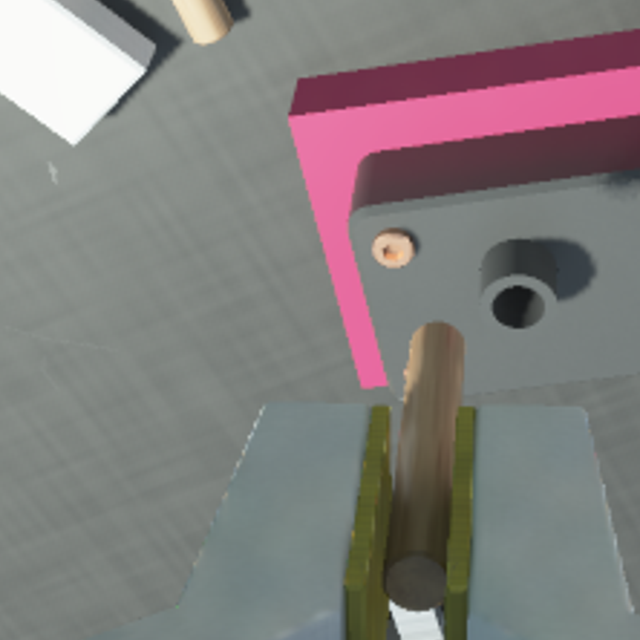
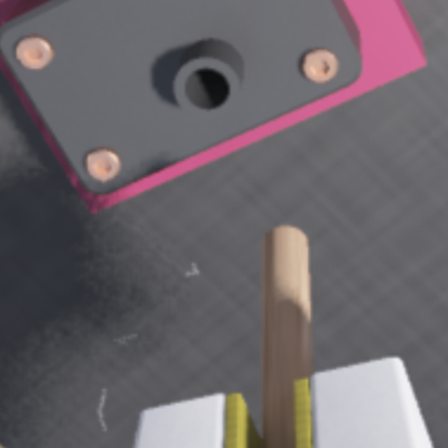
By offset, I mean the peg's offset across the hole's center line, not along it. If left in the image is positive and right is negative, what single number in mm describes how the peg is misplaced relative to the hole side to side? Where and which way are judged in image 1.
+8.7 mm

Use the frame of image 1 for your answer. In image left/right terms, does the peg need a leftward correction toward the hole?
No

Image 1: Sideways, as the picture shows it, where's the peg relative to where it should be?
Too far left

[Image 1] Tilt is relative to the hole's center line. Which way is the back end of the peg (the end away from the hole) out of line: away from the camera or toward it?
Toward it

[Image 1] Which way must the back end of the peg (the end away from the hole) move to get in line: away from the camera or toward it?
Away from the camera

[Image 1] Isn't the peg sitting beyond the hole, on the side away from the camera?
No

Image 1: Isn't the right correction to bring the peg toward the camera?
No
